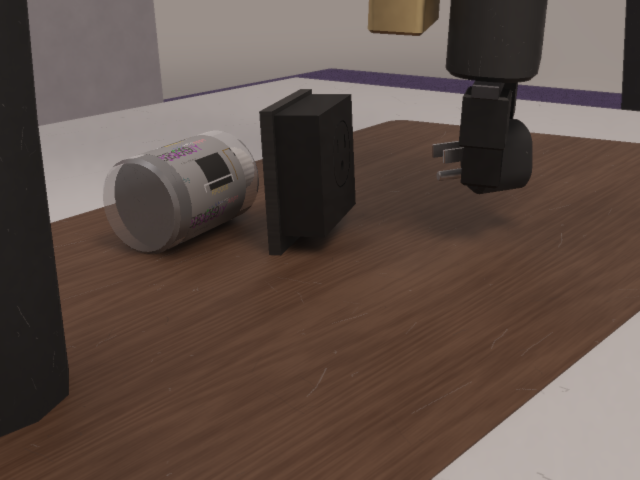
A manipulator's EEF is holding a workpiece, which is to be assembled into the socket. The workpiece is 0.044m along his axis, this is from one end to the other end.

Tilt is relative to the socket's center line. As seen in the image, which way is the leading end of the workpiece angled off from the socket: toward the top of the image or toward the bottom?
bottom

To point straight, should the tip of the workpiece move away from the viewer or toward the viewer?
away

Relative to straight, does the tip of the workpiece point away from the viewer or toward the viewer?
toward

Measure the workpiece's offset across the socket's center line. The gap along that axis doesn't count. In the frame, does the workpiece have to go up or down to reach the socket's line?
It has to go up in the frame.

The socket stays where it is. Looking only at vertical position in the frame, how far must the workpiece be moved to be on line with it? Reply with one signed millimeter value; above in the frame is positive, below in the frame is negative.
+4.2 mm

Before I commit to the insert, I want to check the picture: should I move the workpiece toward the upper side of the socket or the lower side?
Move it toward the upper side in the picture.
